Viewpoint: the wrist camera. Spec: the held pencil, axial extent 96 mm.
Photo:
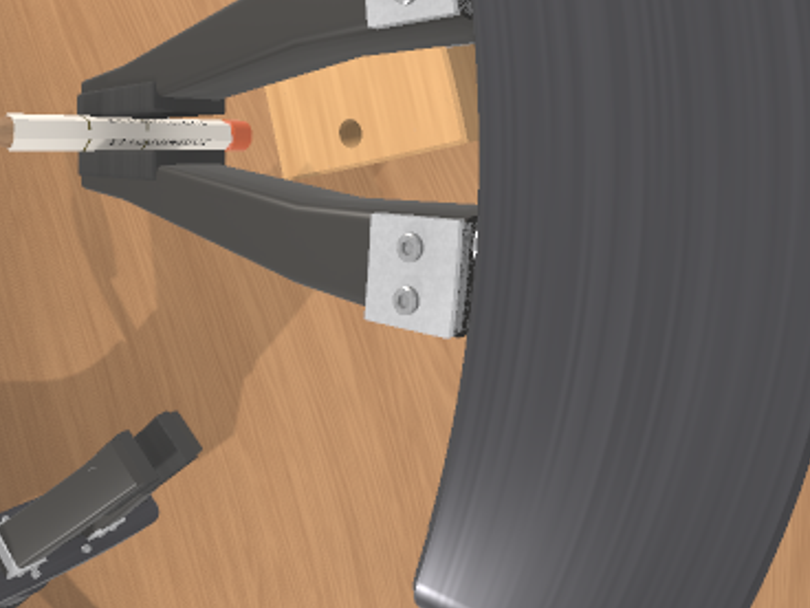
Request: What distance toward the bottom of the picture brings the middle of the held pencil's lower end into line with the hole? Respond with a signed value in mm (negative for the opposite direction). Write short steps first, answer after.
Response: Leading end at (244, 135), hole at (350, 133)
Gap along the axis ≈ 59.0 mm
Pushed straight in, it lands at (349, 122)
Its miss has a component of 11.5 px toward the top of the picture
Scale that way ≈ 2.6 px/mm
Offset = 11.5 / 2.6 = 4.4 mm
Final answer: 4.4
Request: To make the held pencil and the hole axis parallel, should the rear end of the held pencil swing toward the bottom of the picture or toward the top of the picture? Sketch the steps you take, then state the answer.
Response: Leading end at (244, 135)
50 mm back along its center line: (116, 133)
If it were straight, that would be at (117, 152)
The difference has a component of 18.6 px toward the top of the picture
At about 3.53 px/mm, that's 18.6 / 3.53 = 5.3 mm
Its rear end leans asin(5.3 / 50) = 6° that way, so its leading end points toward the bottom of the picture
Final answer: Down
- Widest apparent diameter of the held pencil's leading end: 24 px
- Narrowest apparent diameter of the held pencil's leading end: 16 px
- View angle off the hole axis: 37°
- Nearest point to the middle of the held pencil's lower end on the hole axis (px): (245, 149)
